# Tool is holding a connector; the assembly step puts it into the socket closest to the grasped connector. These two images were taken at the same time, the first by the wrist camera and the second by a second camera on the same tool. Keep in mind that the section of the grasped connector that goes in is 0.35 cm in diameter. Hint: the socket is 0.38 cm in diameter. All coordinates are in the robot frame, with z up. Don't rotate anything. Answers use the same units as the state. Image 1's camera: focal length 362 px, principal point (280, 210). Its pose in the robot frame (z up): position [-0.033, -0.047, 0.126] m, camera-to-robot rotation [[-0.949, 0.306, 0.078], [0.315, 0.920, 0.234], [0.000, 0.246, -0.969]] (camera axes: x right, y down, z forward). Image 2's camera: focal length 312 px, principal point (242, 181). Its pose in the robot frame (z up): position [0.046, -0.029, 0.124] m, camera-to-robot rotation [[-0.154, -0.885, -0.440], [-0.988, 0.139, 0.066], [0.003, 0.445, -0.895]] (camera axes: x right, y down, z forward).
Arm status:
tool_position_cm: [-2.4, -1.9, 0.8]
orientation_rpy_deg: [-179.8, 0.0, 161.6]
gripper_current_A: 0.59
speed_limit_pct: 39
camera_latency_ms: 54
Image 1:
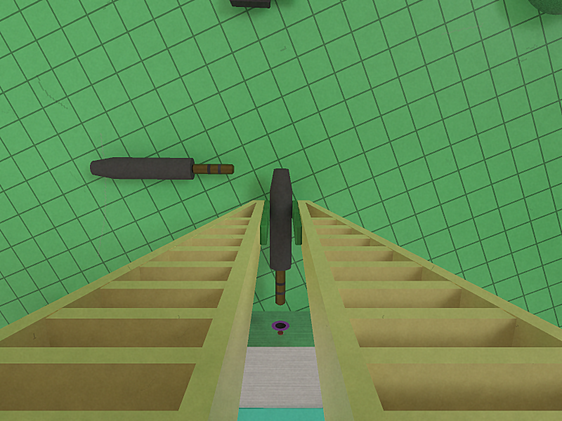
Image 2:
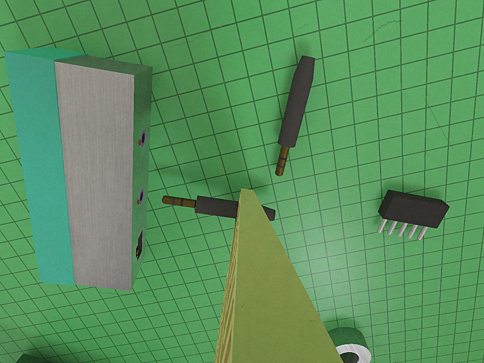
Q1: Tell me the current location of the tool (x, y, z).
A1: [-2.4, -1.9, 0.8]
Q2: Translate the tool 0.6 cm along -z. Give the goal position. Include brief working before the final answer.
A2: Now at [-2.4, -1.9, 0.8]
Move by [0.0, 0.0, -0.6]
x: -2.4 + 0.0 = -2.4
y: -1.9 + 0.0 = -1.9
z: 0.8 - 0.6 = 0.2
Final answer: [-2.4, -1.9, 0.2]
